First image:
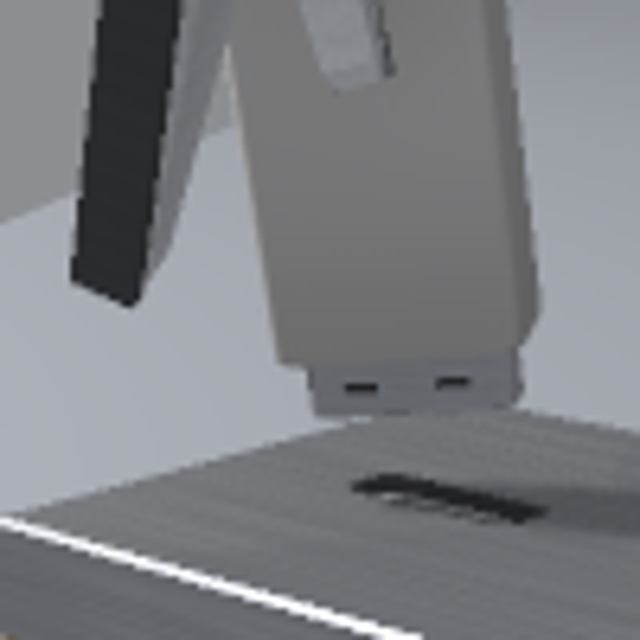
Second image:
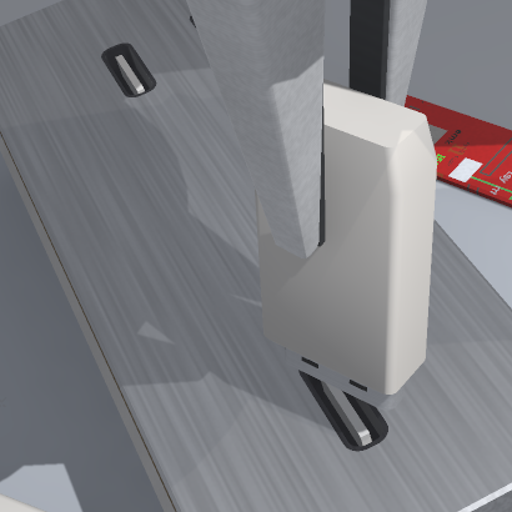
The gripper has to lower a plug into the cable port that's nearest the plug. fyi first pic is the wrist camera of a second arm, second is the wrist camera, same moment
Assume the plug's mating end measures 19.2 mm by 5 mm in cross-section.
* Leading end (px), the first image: (417, 404)
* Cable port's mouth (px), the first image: (446, 498)
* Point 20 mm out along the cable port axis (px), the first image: (448, 281)
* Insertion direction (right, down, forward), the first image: [0.08, 0.92, 0.37]
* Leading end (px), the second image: (343, 377)
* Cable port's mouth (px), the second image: (342, 398)
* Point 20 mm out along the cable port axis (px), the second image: (317, 312)
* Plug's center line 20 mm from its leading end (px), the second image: (343, 274)
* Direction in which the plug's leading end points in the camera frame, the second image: [0.01, 0.76, 0.65]
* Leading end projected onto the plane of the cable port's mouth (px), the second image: (353, 412)
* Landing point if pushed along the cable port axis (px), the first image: (416, 493)

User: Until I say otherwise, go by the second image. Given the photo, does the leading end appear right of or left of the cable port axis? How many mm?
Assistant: 1 mm right

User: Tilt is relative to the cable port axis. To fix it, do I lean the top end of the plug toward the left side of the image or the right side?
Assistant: Left side

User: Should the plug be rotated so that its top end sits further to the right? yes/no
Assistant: no

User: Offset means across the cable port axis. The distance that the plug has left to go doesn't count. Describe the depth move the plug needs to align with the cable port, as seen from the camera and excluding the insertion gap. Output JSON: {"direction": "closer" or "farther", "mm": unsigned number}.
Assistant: {"direction": "farther", "mm": 3}

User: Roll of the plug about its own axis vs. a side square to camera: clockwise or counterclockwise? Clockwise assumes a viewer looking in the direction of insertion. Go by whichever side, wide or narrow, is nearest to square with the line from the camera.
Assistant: Clockwise

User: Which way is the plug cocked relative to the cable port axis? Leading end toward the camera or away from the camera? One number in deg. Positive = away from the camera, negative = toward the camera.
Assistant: -3

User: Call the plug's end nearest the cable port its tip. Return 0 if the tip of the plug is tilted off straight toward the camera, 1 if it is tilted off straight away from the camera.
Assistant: 0

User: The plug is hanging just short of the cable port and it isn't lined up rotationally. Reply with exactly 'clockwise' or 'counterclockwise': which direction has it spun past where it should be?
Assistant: counterclockwise

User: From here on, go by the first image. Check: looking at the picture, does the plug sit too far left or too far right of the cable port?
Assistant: Too far left

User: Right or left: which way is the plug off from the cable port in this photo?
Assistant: It's off to the left.

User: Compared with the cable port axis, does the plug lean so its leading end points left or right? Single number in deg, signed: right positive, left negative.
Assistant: 7

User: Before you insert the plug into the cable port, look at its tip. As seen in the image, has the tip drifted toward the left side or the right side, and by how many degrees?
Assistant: The right side, 7 degrees
